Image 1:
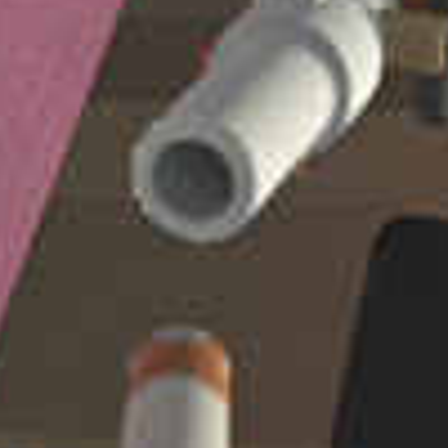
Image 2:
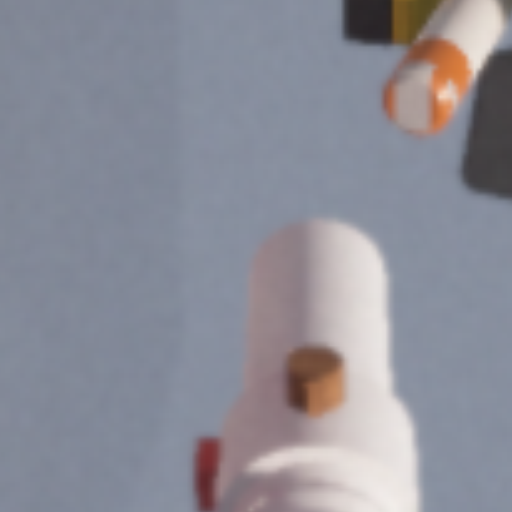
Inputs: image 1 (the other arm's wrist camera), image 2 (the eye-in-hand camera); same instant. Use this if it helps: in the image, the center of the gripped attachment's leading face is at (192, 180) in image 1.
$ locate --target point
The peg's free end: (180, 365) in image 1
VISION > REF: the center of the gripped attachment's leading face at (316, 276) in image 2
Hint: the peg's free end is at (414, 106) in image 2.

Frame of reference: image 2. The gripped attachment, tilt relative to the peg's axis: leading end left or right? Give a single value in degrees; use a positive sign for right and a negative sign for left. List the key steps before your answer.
Leading end at (316, 276)
20 mm back along its center line: (316, 423)
If it were straight, that would be at (231, 411)
The difference has a component of 81.8 px right
At about 13.57 px/mm, that's 81.8 / 13.57 = 6.0 mm
Its back end leans asin(6.0 / 20) = 17° that way, so its leading end points left
Answer: -17
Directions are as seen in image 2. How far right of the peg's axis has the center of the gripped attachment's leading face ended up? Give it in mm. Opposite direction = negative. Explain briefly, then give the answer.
Leading end at (316, 276), peg at (414, 106)
Gap along the axis ≈ 28.4 mm
Pushed straight on, it lands at (412, 126)
Its miss has a component of 1.3 px left
Scale that way ≈ 10.85 px/mm
Offset = 1.3 / 10.85 = 0.1 mm
Answer: -0.1
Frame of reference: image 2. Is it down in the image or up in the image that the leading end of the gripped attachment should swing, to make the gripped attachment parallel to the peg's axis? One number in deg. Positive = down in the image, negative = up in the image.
1
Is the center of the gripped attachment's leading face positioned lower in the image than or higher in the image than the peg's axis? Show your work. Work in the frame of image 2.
Leading end at (316, 276), peg at (414, 106)
Gap along the axis ≈ 28.4 mm
Pushed straight on, it lands at (412, 126)
Its miss has a component of 20.3 px down in the image
Scale that way ≈ 10.26 px/mm
Offset = 20.3 / 10.26 = 2.0 mm
Answer: lower
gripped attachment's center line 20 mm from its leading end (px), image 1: (268, 97)
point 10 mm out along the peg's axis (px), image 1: (185, 302)
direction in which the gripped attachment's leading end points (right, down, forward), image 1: [-0.32, 0.34, -0.89]
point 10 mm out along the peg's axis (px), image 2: (383, 154)
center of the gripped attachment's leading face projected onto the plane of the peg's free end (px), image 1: (180, 338)
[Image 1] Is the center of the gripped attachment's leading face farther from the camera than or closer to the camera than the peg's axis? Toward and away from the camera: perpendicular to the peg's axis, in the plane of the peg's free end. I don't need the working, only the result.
closer
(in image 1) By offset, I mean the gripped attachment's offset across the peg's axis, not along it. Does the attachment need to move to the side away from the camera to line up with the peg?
Yes
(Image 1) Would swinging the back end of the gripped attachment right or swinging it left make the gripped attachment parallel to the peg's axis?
left
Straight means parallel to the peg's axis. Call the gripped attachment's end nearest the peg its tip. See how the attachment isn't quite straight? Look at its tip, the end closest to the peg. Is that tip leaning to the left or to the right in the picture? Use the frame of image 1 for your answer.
Left
